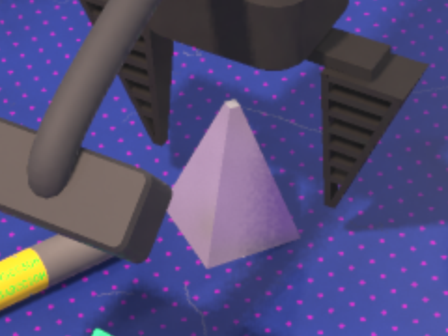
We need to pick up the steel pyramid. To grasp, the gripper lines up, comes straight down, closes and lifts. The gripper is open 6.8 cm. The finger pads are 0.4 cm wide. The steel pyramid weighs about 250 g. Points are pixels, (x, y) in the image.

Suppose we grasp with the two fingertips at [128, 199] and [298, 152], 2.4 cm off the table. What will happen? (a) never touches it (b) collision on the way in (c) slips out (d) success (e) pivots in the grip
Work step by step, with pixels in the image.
Way in: clear.
The fingers overlap it by 3.3 cm from their tips.
Width at the pads: 2.3 cm
Once gripped, the pads press on it about 15° from head-on.
Weight: about 250 g
Center of mass: [231, 189], 0.1 cm horizontally from the middle of where it's gripped
The pads can hold that.
Answer: d
